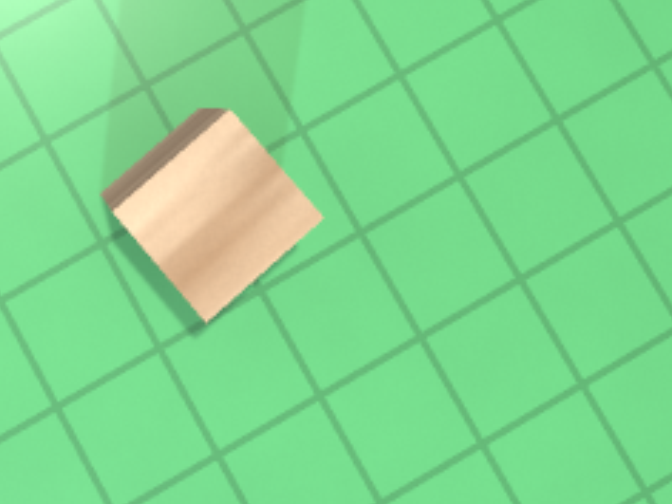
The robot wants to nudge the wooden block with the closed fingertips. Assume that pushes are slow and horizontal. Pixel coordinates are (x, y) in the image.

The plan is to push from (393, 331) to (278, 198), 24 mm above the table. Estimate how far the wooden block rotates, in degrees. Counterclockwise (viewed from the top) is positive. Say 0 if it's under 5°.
39
